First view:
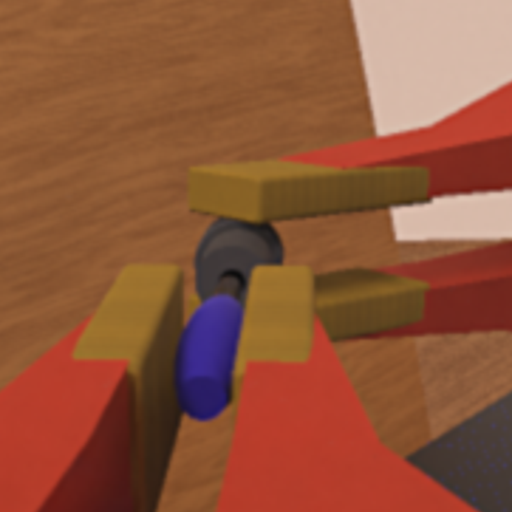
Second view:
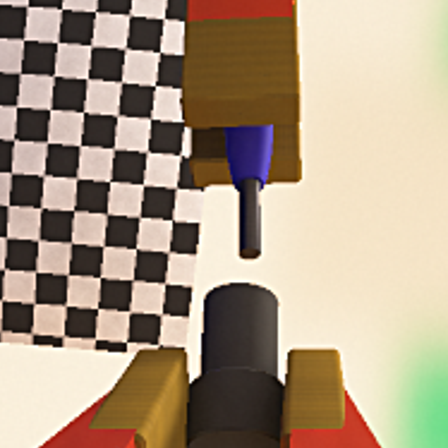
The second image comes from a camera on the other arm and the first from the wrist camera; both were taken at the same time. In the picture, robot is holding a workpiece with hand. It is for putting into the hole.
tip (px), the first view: (229, 288)
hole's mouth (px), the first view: (232, 282)
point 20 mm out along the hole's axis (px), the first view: (222, 314)
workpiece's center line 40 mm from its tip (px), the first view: (206, 379)
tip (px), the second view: (249, 254)
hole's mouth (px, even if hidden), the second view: (241, 302)
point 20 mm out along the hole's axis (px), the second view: (245, 195)
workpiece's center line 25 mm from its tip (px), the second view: (248, 131)
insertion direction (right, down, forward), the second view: [0.00, 0.91, -0.41]
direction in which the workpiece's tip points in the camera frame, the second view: [0.04, 0.91, -0.40]
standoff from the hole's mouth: 8.6 mm
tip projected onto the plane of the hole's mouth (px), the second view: (247, 302)
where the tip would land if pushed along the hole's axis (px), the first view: (233, 276)

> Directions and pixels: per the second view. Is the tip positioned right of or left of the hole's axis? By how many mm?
right, 1.0 mm

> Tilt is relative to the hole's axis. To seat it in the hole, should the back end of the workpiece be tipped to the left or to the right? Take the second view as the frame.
right

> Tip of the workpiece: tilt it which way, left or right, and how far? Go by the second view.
2° to the left
